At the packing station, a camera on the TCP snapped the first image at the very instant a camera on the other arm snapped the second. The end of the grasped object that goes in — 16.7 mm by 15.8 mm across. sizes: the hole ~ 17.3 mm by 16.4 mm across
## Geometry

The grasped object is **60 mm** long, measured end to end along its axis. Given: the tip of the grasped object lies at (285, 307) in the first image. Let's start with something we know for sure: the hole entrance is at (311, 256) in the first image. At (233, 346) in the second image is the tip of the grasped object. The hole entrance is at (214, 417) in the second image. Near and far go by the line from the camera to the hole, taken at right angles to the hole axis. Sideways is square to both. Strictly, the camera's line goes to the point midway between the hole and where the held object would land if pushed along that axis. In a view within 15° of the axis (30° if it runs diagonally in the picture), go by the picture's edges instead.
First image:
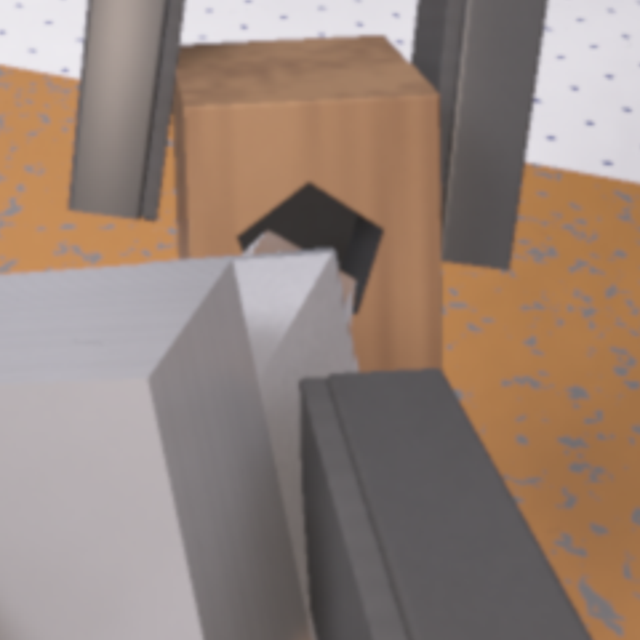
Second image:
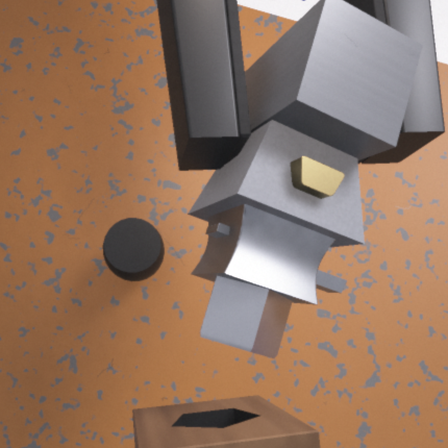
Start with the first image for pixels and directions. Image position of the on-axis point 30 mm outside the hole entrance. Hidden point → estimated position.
(362, 381)
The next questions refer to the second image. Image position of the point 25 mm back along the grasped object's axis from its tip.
(268, 226)
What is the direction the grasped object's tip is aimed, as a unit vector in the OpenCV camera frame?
[-0.28, 0.95, -0.11]
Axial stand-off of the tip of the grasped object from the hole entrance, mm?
13 mm
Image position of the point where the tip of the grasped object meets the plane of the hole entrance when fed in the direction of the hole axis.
(239, 415)
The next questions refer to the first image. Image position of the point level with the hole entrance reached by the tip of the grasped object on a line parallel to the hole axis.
(269, 257)
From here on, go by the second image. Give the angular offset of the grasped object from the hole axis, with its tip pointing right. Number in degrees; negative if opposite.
-21
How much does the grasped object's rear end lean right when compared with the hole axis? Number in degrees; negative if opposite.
21
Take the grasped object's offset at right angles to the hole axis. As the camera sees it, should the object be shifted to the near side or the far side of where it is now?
the near side
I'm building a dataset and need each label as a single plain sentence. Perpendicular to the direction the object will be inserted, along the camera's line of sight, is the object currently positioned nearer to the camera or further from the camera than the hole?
It is positioned further from the camera.
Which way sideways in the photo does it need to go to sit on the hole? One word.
left
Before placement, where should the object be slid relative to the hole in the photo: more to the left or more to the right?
It should be slid more to the left.
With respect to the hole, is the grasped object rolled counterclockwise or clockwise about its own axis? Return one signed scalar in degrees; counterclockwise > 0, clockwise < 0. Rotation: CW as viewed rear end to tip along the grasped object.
10
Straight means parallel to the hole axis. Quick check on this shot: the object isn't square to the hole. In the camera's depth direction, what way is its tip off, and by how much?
Toward the camera, 4°
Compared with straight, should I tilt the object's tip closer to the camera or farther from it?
Farther from the camera.
